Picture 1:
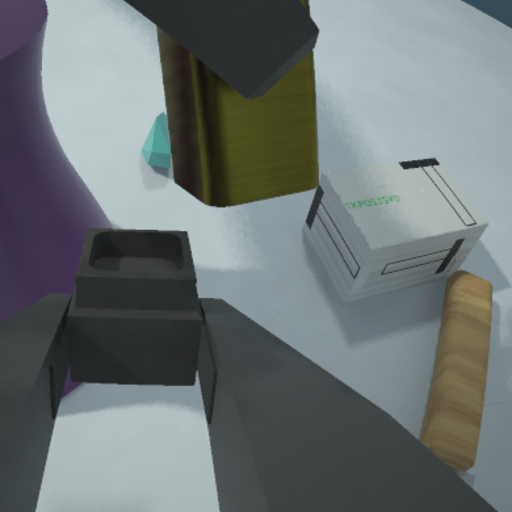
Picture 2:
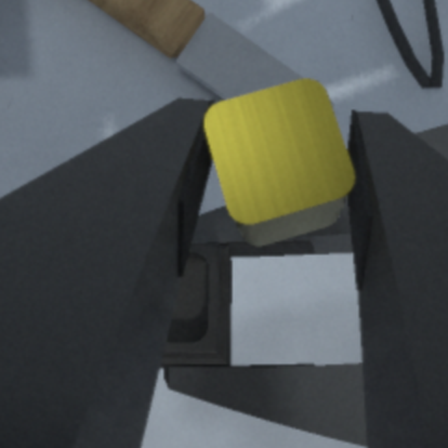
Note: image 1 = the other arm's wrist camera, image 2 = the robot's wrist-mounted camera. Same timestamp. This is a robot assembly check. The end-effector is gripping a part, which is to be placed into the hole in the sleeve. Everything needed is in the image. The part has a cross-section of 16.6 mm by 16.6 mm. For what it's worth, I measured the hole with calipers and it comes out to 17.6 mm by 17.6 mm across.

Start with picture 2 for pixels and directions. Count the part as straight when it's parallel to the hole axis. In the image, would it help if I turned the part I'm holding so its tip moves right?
No
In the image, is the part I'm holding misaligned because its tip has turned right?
Yes
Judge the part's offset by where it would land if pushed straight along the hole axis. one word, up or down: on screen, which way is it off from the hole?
up
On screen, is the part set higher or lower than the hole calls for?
higher
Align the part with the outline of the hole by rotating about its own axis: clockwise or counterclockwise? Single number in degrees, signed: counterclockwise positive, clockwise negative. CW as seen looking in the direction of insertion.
-16
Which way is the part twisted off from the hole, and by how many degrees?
Counterclockwise, 16°
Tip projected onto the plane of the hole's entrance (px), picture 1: (228, 312)
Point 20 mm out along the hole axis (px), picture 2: (145, 274)
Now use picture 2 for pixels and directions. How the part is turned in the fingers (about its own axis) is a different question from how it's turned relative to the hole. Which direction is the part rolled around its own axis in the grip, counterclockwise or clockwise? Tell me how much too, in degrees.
21° counterclockwise
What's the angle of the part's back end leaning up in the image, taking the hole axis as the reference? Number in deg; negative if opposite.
-8
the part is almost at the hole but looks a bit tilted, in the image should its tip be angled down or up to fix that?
its tip should be angled down.
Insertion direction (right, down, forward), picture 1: [-0.02, 0.91, 0.41]
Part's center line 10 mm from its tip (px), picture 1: (238, 110)
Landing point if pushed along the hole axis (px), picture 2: (278, 223)
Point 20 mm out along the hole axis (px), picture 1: (139, 148)
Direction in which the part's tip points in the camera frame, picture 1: [0.13, 0.92, 0.37]
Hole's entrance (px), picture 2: (161, 296)
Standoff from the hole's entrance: 21.2 mm
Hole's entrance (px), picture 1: (137, 250)
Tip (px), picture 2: (281, 188)
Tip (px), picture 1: (243, 182)
